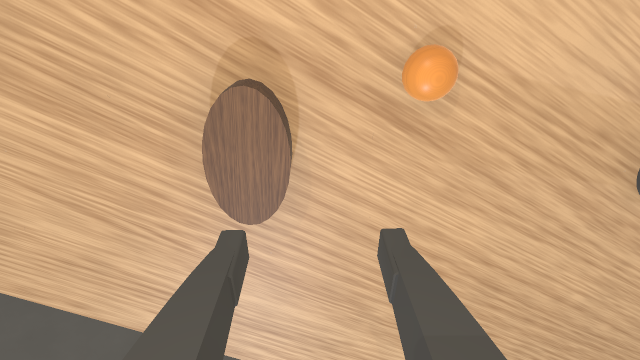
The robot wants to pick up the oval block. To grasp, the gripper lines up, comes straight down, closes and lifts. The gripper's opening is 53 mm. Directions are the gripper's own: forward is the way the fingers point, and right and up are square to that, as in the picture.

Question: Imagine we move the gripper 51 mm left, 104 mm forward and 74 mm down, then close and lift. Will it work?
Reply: No
